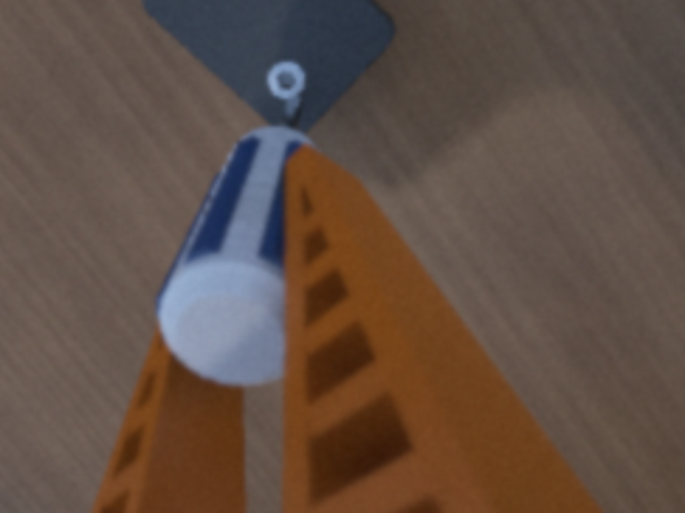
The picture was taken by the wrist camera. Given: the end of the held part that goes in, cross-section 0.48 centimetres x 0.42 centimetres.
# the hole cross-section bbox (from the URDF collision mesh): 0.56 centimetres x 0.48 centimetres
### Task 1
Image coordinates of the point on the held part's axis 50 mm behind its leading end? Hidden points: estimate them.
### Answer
(274, 176)
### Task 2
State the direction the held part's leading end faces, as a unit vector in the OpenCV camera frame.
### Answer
[0.18, -0.42, 0.89]
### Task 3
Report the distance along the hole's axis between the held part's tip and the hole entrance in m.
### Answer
0.0017 m
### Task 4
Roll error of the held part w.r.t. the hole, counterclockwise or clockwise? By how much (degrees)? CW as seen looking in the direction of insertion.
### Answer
Can't tell exactly from this view: somewhere between 16° clockwise and 24° counterclockwise. A closer look or another angle would help.
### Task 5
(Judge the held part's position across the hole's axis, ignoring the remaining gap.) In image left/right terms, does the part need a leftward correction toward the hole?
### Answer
Yes
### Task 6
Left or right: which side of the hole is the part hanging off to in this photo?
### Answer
right
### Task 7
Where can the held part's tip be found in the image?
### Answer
(294, 103)
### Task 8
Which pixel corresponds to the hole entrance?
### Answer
(285, 81)
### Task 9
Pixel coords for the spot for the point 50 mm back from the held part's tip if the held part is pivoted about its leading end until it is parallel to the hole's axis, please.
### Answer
(242, 162)
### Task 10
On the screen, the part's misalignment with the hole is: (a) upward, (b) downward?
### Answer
(b) downward
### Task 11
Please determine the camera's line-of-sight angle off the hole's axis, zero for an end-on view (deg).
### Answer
18°
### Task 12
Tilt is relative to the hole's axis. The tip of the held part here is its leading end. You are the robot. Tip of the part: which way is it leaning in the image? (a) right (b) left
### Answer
b
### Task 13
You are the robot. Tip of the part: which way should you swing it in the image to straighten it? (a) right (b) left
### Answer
a
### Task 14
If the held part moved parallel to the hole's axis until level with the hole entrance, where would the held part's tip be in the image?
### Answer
(296, 101)
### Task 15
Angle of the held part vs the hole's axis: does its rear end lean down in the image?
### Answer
Yes
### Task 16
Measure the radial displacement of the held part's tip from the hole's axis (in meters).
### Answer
0.0064 m
